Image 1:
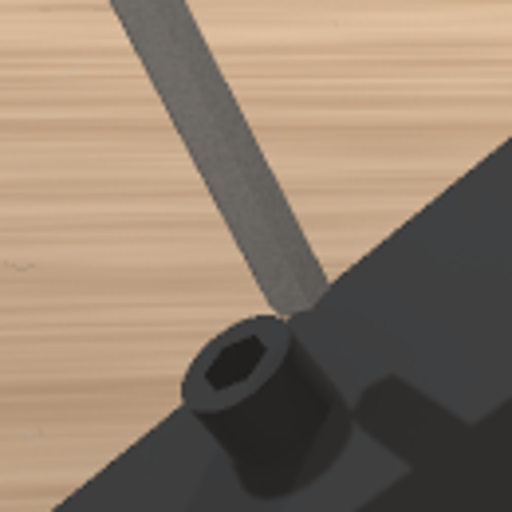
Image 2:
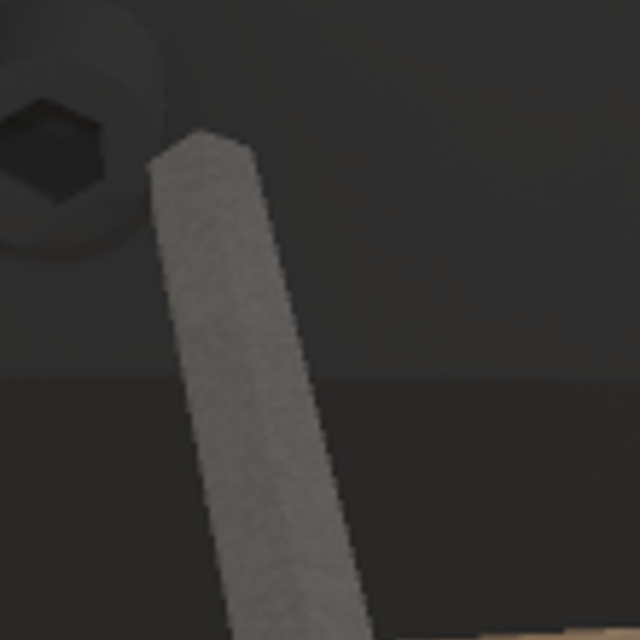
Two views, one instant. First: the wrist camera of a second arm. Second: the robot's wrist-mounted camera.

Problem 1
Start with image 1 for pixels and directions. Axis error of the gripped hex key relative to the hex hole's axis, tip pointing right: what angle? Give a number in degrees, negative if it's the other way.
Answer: -10

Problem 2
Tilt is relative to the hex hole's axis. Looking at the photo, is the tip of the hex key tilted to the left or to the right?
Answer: To the left.

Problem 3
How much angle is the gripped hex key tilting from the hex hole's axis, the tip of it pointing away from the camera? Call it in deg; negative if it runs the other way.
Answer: 0

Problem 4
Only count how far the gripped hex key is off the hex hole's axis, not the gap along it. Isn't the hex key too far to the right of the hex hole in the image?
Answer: Yes
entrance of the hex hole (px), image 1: (235, 363)
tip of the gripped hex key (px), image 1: (300, 297)
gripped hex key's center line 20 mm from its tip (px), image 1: (214, 131)
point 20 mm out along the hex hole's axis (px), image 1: (117, 220)
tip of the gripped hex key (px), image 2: (200, 176)
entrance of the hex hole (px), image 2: (46, 153)
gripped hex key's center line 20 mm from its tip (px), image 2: (245, 379)
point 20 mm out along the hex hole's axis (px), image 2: (4, 359)
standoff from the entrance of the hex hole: 1.6 mm
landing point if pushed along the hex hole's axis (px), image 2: (202, 161)
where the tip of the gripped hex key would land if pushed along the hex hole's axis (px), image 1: (310, 309)
